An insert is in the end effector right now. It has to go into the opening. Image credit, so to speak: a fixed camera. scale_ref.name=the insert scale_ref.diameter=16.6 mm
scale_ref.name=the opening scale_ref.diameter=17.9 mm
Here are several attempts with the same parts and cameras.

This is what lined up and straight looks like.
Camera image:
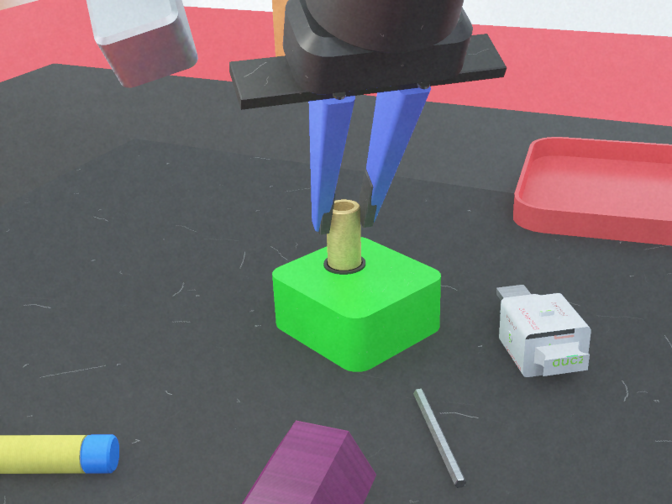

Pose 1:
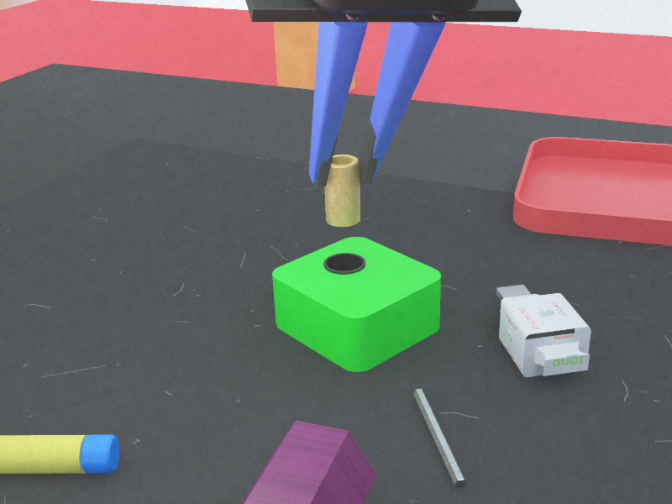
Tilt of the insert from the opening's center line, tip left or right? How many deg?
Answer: 0 degrees

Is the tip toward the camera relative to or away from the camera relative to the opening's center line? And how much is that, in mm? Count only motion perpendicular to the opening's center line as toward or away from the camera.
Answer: Toward, 0.1 mm

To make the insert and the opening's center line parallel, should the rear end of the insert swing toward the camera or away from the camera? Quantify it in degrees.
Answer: 0 degrees
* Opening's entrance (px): (344, 262)
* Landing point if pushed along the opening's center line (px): (344, 262)

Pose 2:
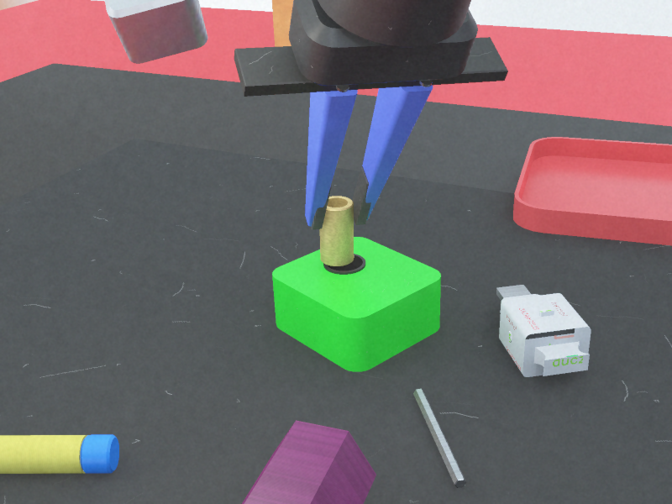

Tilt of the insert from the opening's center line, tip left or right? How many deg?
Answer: Left, 1 degree

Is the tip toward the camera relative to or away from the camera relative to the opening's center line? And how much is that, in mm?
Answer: Away, 2.6 mm

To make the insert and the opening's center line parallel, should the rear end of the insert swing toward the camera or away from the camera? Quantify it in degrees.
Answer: Away, 1 degree
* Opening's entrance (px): (344, 262)
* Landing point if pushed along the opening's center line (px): (337, 260)

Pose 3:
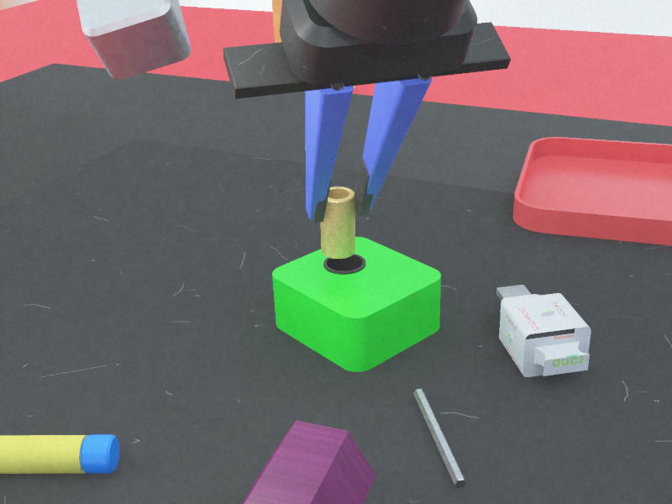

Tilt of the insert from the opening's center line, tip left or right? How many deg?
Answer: Left, 1 degree

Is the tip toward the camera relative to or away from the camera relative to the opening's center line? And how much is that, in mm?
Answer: Toward, 5.0 mm

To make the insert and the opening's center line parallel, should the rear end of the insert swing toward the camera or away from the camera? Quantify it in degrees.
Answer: Away, 3 degrees
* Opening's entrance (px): (344, 262)
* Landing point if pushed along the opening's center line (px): (339, 267)

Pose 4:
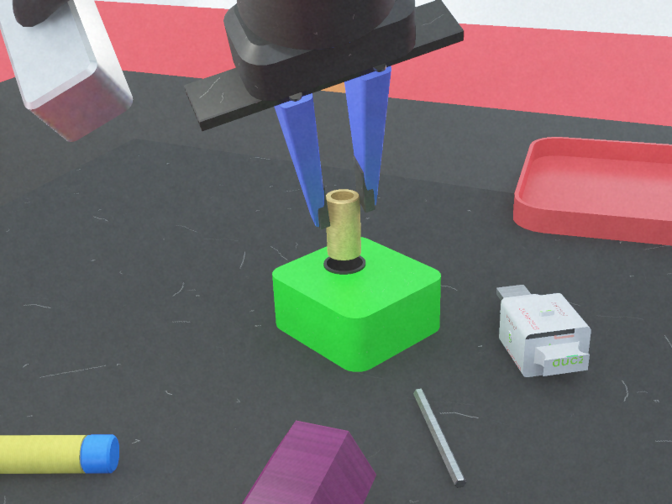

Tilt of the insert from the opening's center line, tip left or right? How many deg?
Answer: 0 degrees

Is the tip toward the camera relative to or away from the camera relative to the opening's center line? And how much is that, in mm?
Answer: Toward, 0.1 mm

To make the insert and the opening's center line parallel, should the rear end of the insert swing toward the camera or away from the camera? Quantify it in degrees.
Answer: 0 degrees
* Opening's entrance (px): (344, 262)
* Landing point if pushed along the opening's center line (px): (344, 262)

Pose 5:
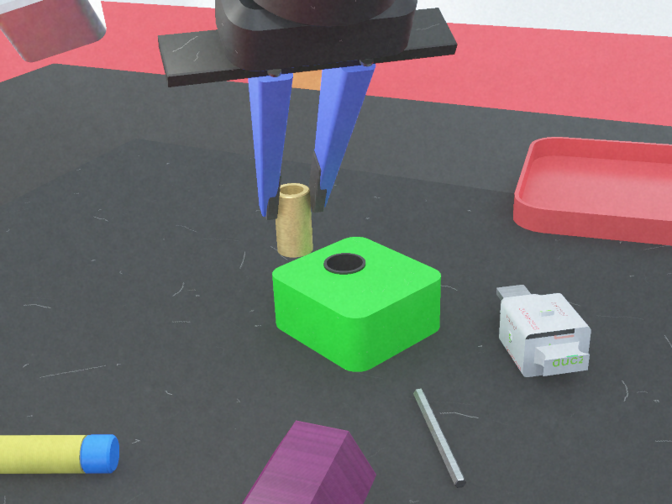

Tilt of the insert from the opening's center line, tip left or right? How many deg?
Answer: 0 degrees

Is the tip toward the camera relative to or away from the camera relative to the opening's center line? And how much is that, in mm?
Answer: Toward, 14.4 mm

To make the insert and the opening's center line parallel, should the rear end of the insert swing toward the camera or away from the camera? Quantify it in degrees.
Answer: 0 degrees
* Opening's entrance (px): (344, 262)
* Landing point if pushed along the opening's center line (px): (297, 278)

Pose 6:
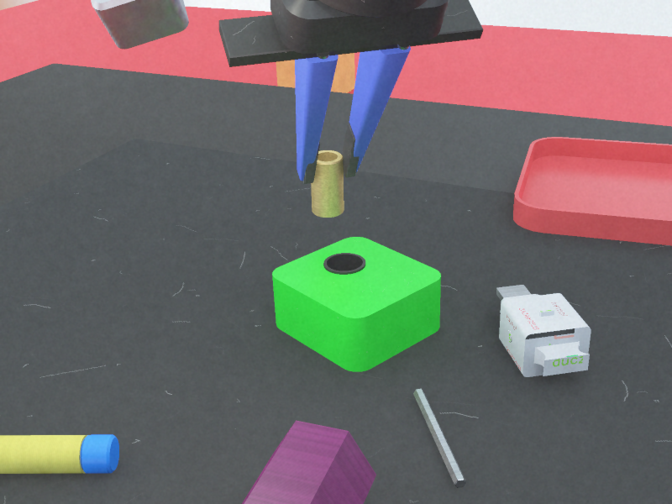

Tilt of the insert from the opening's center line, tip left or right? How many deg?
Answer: Left, 1 degree

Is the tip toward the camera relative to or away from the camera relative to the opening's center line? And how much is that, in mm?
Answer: Away, 31.8 mm

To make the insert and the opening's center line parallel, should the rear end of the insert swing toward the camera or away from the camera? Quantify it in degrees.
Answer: Away, 4 degrees
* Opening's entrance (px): (344, 262)
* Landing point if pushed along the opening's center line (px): (328, 234)

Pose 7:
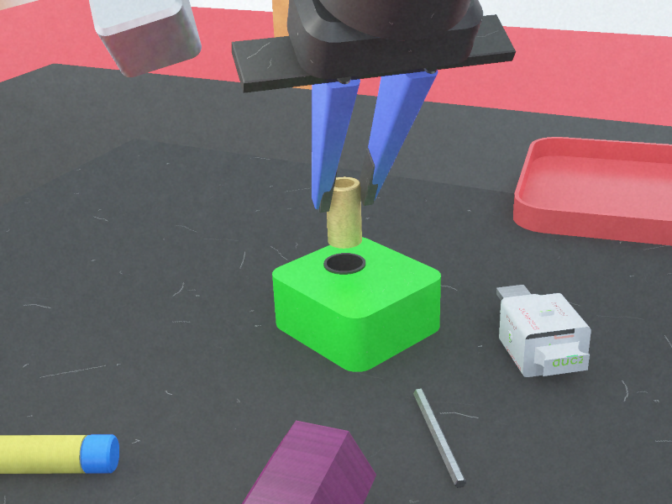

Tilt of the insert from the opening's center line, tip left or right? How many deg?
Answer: 0 degrees

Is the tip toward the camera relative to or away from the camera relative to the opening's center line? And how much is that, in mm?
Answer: Away, 0.1 mm

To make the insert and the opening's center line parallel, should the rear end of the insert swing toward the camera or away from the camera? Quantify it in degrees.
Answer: 0 degrees
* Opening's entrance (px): (344, 262)
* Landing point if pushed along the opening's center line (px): (345, 262)
